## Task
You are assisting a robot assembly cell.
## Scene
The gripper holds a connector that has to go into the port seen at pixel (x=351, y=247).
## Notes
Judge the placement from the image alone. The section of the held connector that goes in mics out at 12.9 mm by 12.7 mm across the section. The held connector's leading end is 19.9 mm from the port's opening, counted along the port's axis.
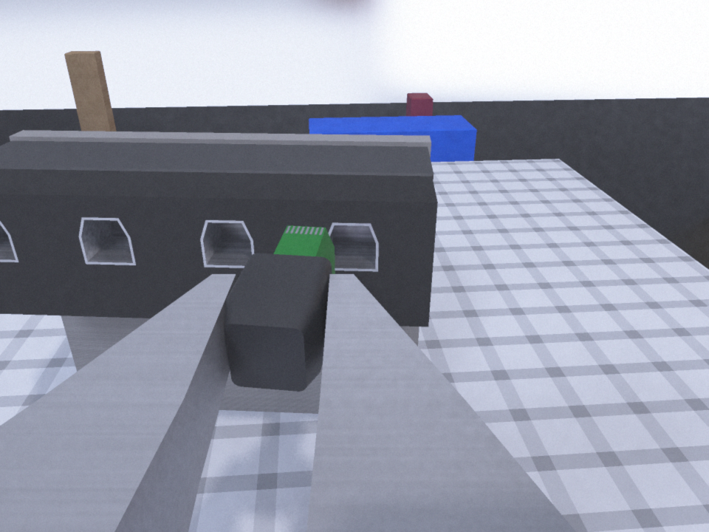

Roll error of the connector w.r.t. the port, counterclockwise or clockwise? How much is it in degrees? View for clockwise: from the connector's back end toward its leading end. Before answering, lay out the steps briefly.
Across its leading end, its midline runs from [281, 248] to [334, 251]
Matched to the port, that would run from [281, 248] to [334, 251]
So it's rolled about 0°
Answer: 0 deg
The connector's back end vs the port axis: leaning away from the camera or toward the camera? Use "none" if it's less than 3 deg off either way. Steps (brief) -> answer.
If it were straight, the connector would be seen about 28° from end-on
It's seen about 32° from end-on
Its back end leans 32 - 28 = 4° away from the camera, so its leading end points toward the camera
Answer: away
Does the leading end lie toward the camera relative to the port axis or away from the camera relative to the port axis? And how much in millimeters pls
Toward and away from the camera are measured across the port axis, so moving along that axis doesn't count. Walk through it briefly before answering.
Leading end at [307, 249], port at [351, 247]
Gap along the axis ≈ 19.9 mm
Pushed straight in, it lands at [317, 216]
Its miss has a component of 23.3 px toward the camera
Scale that way ≈ 3.34 px/mm
Offset = 23.3 / 3.34 = 7.0 mm
Answer: toward, 7.0 mm
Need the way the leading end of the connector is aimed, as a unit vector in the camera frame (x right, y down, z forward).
[0.12, -0.51, 0.85]
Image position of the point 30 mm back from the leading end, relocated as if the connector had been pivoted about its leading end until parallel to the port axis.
[287, 320]
